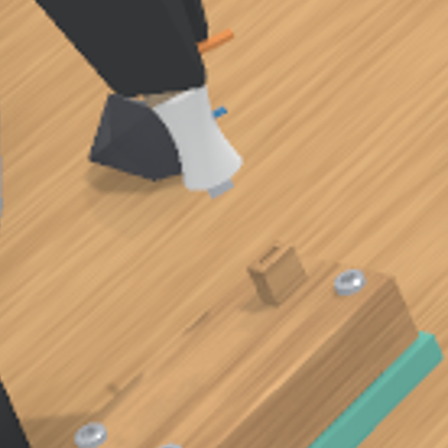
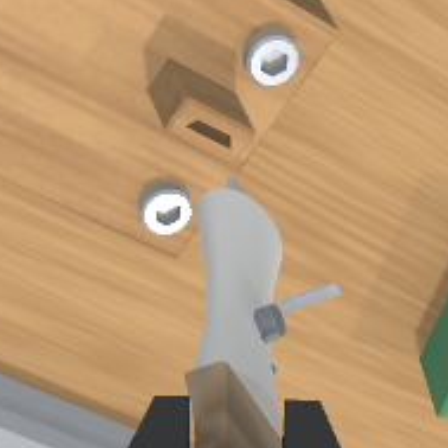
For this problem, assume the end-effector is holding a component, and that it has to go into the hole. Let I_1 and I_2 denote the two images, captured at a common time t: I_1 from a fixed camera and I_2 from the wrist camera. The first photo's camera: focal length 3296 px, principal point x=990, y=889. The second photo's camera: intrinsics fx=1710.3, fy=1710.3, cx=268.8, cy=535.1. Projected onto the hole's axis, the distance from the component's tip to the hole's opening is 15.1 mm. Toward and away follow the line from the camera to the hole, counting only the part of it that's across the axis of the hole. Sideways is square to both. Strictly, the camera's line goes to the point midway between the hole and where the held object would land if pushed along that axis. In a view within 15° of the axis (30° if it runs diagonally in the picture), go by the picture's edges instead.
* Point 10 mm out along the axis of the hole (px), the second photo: x=237, y=187
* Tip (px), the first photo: x=222, y=192
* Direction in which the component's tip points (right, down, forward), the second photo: [0.01, -0.78, 0.63]

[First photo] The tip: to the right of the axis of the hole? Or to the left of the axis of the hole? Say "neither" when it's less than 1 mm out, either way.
Left
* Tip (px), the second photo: x=241, y=194
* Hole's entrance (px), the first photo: x=268, y=254
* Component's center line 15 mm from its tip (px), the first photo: x=196, y=135
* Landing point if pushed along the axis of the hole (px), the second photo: x=201, y=112

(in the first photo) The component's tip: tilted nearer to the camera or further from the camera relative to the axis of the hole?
Further

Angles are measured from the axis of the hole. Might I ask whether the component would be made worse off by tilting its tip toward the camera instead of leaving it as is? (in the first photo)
No
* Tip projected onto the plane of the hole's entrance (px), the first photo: x=254, y=260
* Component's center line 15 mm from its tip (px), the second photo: x=237, y=307

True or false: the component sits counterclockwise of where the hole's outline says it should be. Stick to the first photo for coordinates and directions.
False.

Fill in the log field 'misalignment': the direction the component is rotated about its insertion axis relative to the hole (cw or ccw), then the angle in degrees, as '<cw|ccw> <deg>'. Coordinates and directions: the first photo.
cw 27
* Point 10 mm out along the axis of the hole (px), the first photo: x=247, y=209
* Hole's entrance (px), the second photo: x=211, y=133

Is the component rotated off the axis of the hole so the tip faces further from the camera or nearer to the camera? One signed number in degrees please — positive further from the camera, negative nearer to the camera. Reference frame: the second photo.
-1

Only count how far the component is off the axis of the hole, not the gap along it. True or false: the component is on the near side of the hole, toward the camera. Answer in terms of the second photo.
True
